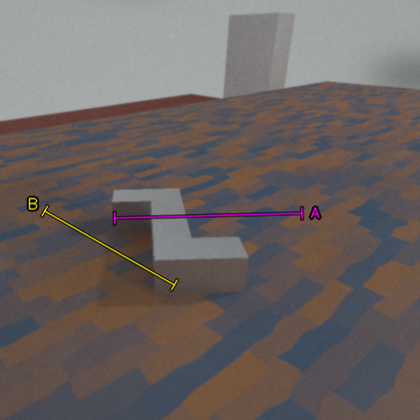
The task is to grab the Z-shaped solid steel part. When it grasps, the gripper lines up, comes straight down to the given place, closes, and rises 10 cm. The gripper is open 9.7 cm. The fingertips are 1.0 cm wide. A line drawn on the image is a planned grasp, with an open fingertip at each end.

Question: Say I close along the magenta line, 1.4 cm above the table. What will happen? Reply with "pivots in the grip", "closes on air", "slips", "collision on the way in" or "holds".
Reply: holds
